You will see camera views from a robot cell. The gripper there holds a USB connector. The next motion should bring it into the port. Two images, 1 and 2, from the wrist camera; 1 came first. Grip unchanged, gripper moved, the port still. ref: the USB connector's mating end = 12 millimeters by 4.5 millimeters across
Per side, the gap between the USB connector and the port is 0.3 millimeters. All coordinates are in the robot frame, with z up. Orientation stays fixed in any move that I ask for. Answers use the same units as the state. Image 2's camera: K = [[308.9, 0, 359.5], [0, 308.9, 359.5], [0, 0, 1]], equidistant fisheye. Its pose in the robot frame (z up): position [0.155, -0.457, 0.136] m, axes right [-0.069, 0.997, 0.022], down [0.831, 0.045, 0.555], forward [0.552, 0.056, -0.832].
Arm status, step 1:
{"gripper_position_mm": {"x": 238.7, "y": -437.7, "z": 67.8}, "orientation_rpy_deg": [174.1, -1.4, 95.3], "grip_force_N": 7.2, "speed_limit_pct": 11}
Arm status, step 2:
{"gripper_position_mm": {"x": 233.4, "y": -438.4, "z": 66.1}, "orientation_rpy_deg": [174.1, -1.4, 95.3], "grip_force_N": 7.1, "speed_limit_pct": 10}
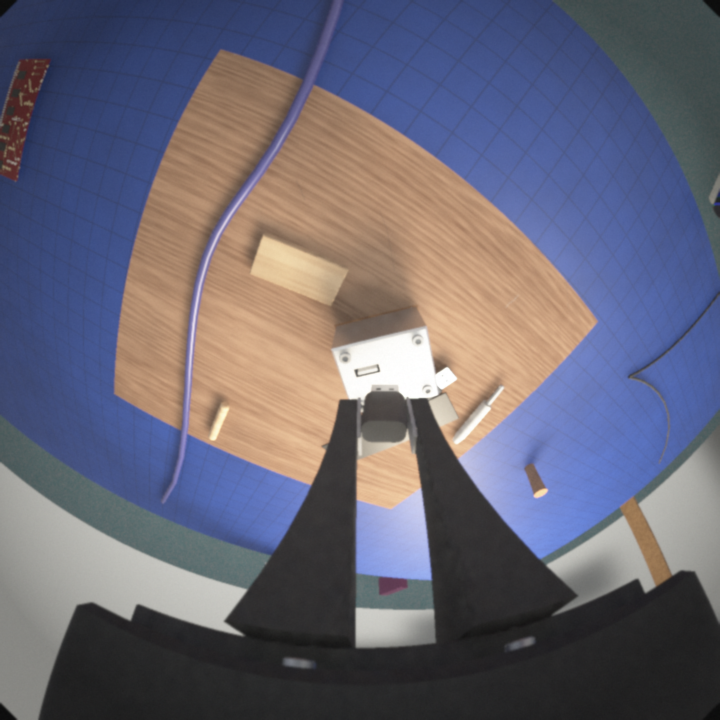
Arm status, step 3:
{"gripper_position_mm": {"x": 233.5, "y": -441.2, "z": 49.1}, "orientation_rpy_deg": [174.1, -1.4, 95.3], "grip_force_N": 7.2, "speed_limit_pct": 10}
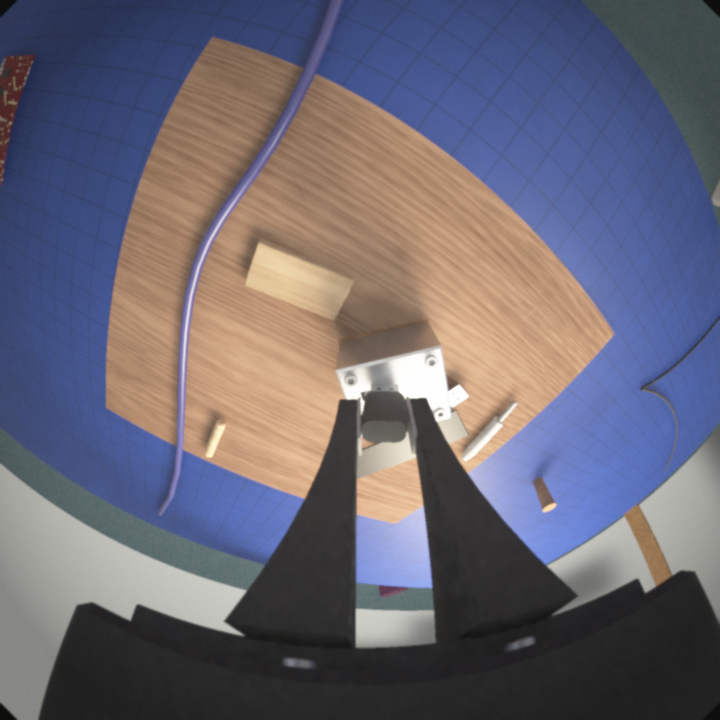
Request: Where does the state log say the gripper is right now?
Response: {"x": 233.5, "y": -441.2, "z": 49.1}
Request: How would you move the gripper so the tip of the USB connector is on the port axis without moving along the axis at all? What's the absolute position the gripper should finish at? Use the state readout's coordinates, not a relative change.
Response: {"x": 236.9, "y": -445.2, "z": 49.3}
